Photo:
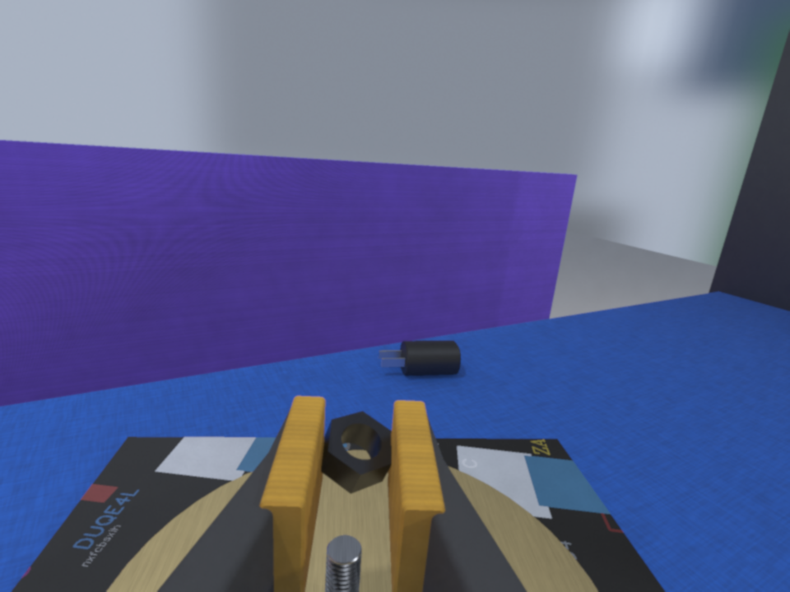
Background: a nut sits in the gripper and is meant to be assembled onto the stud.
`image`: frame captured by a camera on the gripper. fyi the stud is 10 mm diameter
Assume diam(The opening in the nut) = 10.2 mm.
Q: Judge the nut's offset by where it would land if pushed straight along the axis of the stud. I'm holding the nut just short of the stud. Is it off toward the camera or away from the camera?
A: It's off toward the camera.
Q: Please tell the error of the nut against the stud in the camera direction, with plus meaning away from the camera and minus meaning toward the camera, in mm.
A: -1.1 mm
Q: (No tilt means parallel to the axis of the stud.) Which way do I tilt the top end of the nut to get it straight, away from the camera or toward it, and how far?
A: Away from the camera, 17 degrees
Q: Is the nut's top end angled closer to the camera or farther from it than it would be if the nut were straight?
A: It's angled closer to the camera.
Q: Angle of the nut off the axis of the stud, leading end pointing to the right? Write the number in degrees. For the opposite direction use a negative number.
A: -14
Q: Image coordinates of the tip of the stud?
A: (344, 548)
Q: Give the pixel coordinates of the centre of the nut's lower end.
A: (352, 460)
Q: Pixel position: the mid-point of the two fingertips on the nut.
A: (357, 440)
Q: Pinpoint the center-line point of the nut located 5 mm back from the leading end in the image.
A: (357, 449)
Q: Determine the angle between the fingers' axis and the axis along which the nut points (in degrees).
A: 73°
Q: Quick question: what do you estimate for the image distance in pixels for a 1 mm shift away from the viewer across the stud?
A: 3.0
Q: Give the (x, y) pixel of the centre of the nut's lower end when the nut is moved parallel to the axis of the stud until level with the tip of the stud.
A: (347, 551)
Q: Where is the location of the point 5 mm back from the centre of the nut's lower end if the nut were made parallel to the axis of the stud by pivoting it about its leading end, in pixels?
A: (352, 444)
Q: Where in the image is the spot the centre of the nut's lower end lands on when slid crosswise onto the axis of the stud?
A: (349, 457)
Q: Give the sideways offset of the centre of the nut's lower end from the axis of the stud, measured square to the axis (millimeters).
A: 1.4 mm
